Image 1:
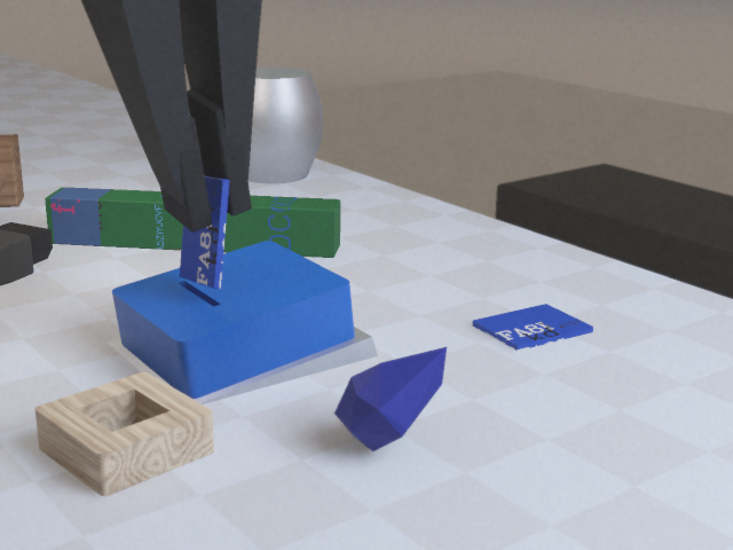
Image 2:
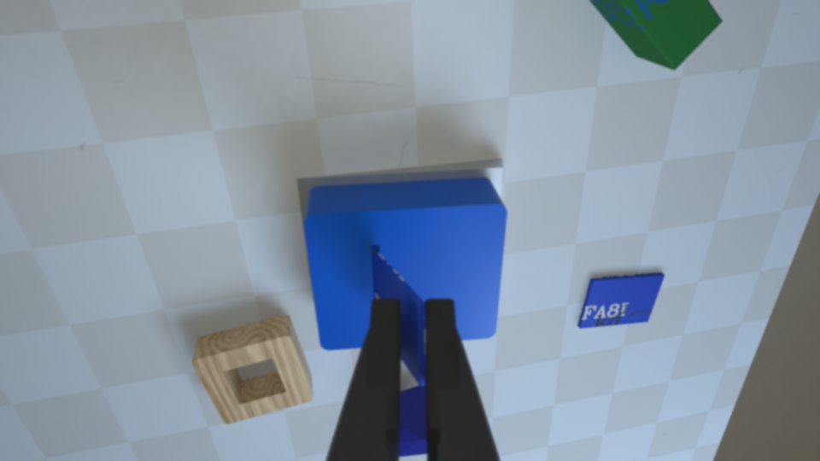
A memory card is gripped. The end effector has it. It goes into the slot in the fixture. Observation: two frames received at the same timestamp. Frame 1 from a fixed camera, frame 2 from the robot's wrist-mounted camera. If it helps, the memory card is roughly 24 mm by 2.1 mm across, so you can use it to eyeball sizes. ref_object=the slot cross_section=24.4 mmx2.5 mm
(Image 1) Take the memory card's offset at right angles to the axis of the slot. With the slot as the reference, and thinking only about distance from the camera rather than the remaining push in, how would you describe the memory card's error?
Closer to the camera than the target

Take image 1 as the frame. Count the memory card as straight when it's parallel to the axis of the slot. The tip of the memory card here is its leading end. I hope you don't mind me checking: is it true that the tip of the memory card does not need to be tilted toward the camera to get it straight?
Yes

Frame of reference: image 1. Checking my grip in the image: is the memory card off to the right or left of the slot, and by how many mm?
Right, 0.7 mm

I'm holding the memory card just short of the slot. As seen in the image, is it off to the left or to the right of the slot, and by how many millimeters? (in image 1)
To the right, 0.7 mm

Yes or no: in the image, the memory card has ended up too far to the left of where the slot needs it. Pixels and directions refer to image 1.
No

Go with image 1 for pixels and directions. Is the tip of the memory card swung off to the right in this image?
No.
